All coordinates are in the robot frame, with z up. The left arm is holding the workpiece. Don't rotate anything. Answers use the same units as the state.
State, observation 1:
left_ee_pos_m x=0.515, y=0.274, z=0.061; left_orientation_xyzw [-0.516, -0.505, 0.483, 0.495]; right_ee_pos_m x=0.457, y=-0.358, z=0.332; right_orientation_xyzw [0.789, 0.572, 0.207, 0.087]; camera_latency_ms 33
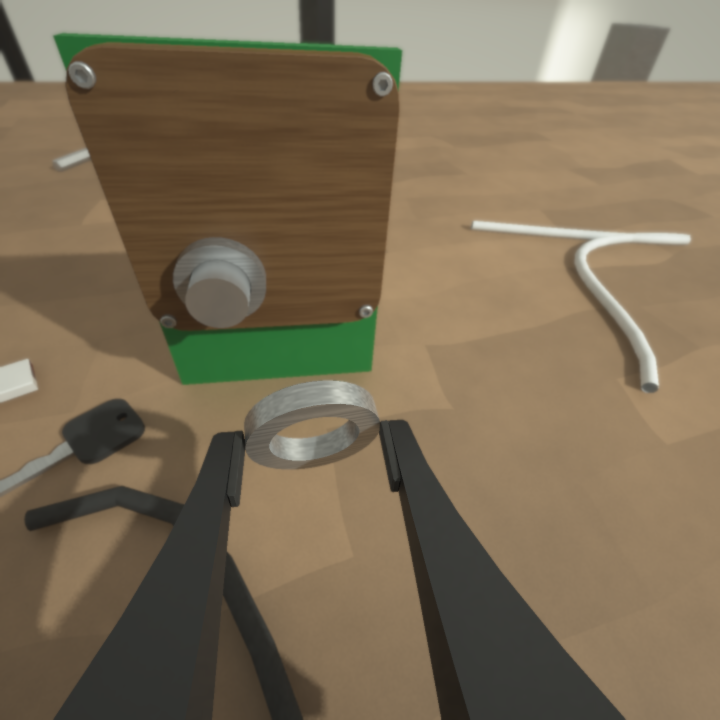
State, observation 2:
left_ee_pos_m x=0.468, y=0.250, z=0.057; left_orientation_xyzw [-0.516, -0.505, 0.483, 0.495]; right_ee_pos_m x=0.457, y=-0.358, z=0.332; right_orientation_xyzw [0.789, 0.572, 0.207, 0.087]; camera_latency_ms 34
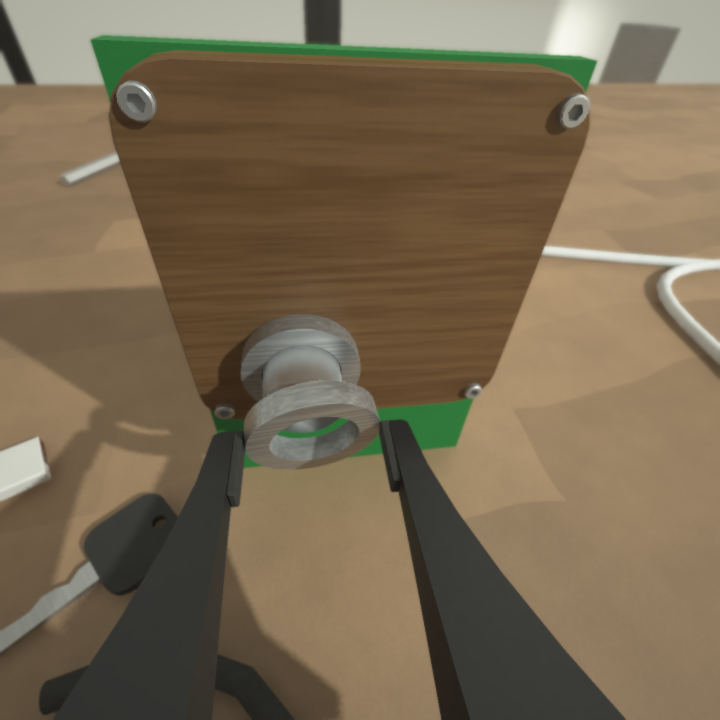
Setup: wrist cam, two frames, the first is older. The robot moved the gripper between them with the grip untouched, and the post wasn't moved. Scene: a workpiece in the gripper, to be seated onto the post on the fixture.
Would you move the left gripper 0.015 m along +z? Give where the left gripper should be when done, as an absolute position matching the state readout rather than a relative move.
x=0.468, y=0.250, z=0.072
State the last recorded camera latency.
34 ms
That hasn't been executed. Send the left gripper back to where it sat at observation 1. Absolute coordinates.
x=0.515, y=0.274, z=0.061
